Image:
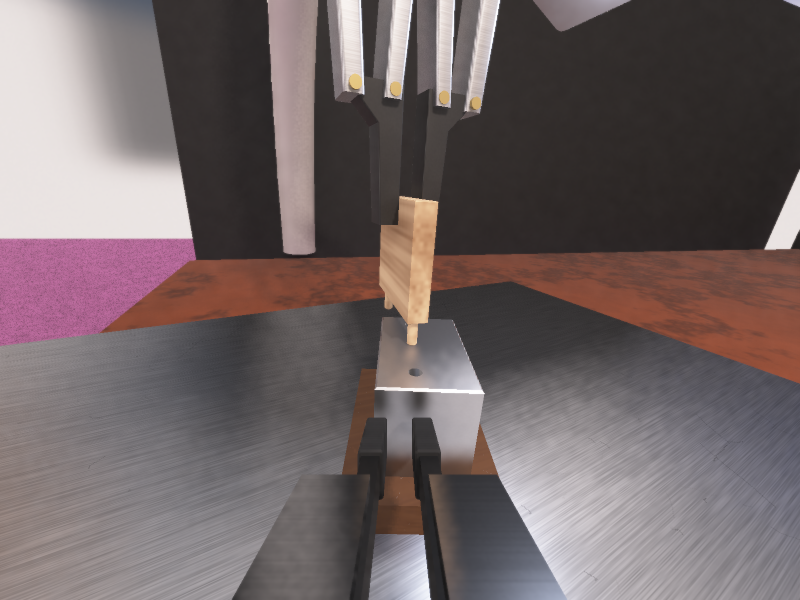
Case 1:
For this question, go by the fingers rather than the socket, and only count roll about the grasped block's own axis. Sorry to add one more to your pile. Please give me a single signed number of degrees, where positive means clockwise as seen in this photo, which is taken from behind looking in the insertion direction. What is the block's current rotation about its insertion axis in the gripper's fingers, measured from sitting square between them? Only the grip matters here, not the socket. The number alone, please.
7.0
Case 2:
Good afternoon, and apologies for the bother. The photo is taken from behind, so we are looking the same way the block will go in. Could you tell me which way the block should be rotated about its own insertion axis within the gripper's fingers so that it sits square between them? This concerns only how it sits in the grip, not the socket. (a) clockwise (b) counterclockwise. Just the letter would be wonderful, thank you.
b
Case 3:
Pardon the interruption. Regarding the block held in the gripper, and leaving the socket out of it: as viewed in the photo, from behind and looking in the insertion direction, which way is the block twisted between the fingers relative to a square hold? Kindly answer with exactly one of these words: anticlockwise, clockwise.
clockwise
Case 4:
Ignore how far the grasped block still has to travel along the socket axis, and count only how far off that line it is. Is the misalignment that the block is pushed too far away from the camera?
Yes
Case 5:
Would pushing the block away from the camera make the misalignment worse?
Yes
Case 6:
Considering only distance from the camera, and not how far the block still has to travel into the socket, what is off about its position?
It is too far from the camera
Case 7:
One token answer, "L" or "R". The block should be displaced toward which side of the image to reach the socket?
R
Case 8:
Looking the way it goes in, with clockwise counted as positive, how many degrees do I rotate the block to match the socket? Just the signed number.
+14.9
